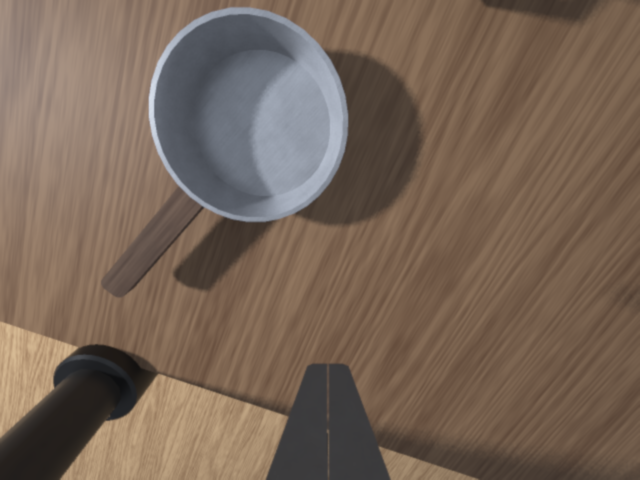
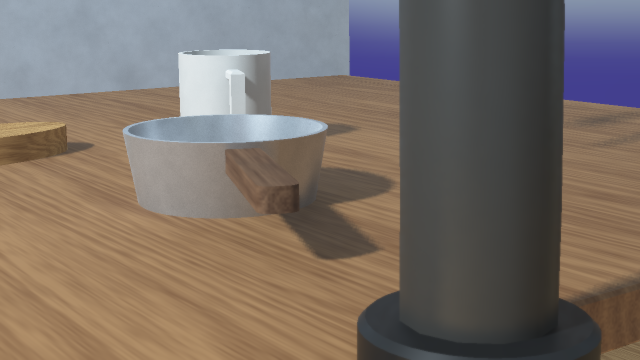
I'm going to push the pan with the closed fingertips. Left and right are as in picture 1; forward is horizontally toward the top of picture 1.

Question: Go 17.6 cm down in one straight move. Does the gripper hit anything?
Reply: No
